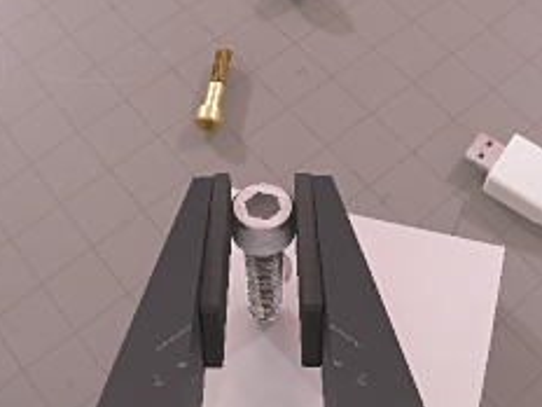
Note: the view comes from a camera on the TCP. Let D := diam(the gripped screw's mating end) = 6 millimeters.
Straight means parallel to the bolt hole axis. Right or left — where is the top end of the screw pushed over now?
It is pushed over to the right.
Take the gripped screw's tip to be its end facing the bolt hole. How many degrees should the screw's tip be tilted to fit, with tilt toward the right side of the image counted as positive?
3°
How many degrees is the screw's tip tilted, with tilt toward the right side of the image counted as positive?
-3°
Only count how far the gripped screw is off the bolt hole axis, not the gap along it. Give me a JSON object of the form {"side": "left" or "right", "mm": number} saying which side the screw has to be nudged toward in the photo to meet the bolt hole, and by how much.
{"side": "right", "mm": 1.6}
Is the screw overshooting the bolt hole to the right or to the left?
left
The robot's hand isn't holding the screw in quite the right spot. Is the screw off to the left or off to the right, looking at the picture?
It's off to the left.
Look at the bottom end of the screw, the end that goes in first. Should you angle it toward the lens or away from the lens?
away
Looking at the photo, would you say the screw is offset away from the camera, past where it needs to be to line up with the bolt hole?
No
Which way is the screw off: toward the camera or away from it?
Toward the camera, 7.2 mm.
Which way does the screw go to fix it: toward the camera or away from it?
Away from the camera, 7.2 mm.
